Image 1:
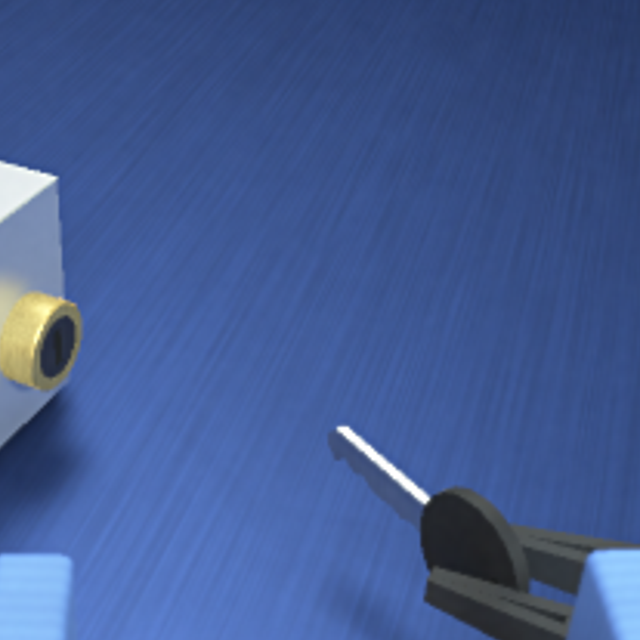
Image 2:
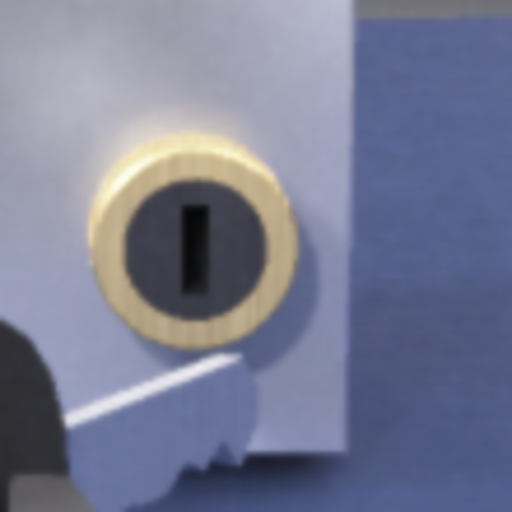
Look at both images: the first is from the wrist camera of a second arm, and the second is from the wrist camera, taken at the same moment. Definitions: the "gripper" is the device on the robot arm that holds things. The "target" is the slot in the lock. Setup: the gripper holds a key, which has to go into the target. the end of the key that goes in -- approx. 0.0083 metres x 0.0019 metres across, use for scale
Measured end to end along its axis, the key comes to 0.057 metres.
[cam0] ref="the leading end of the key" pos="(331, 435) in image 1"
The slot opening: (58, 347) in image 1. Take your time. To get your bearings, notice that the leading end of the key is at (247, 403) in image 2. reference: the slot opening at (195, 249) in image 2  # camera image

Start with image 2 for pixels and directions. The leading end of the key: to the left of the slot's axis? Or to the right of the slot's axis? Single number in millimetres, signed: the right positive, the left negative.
-0.4
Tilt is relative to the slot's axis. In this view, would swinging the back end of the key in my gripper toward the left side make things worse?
Yes
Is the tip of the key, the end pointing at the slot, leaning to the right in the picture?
Yes
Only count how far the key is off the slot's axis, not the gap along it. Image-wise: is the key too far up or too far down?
Too far up
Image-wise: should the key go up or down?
Down
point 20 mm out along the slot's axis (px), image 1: (136, 373)
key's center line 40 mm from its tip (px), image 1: (460, 549)
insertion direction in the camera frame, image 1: [-0.88, -0.26, 0.40]
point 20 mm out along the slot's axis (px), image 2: (209, 291)
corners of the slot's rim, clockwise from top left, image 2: (182, 204), (209, 204), (208, 295), (181, 295)
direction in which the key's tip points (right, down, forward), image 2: [0.50, -0.13, 0.86]
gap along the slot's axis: 65.4 mm
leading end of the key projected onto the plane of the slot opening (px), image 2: (191, 241)
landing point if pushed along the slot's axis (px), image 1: (56, 344)
